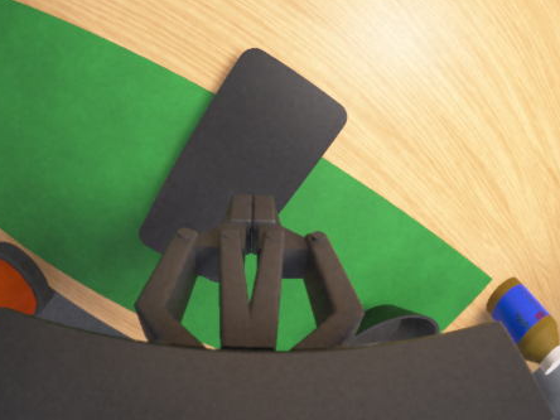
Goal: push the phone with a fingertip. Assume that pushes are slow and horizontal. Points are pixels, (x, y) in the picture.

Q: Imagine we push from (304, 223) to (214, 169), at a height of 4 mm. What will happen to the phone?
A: It slides along with almost no turn.
